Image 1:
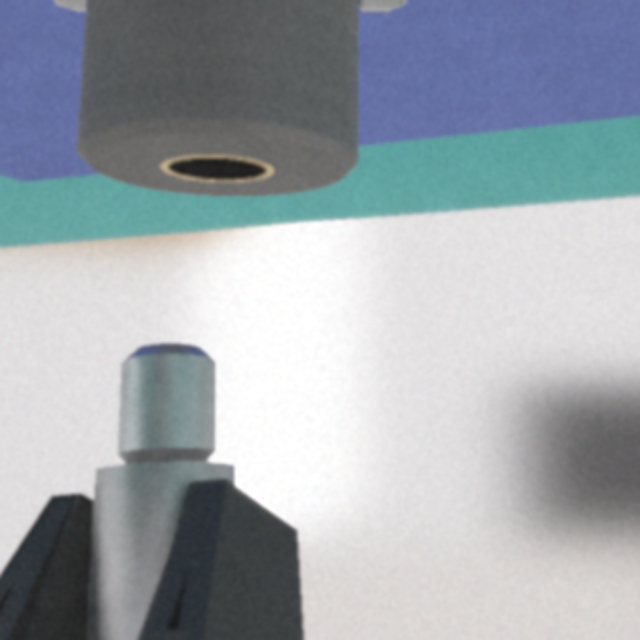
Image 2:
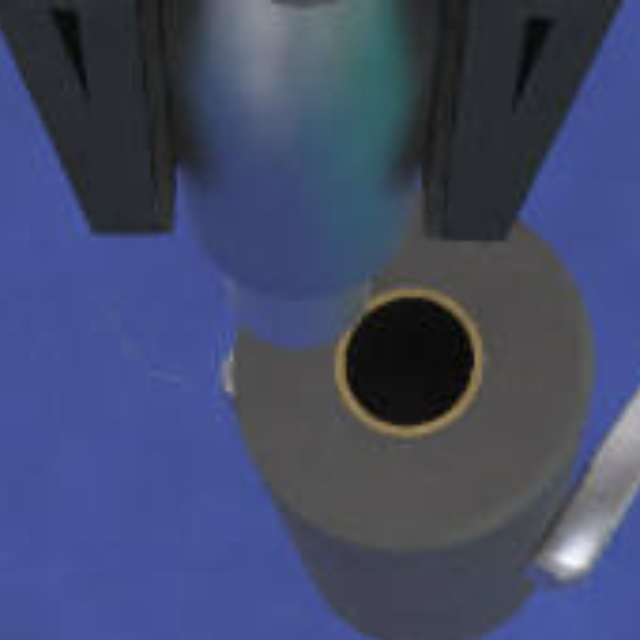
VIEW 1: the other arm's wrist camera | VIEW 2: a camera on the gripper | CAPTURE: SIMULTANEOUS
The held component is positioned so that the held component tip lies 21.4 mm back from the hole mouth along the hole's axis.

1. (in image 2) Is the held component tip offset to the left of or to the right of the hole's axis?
Left

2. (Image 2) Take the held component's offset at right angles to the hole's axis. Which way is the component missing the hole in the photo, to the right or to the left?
It's missing it to the left.

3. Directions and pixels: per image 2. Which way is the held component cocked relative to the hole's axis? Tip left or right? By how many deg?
8° left

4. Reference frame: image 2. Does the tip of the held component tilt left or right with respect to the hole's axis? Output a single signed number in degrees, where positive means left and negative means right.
8

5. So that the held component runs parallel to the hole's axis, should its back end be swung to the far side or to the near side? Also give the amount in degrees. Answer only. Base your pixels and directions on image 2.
4° to the near side
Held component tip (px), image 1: (169, 349)
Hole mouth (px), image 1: (217, 169)
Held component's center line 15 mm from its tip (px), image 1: (166, 476)
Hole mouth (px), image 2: (408, 362)
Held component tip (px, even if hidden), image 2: (298, 289)
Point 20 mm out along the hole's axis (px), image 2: (399, 273)
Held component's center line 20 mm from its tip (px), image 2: (300, 138)
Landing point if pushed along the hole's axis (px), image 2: (323, 380)
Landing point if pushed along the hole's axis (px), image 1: (177, 179)

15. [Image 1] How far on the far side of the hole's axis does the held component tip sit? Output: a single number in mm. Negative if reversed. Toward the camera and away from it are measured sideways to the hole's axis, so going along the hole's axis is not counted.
6

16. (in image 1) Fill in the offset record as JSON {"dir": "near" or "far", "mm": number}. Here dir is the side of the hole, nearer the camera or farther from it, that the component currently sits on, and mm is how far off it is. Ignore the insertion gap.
{"dir": "far", "mm": 6}

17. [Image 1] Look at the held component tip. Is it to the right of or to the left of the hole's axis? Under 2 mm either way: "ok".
Left

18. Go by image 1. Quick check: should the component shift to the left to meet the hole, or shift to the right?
It should shift to the right.
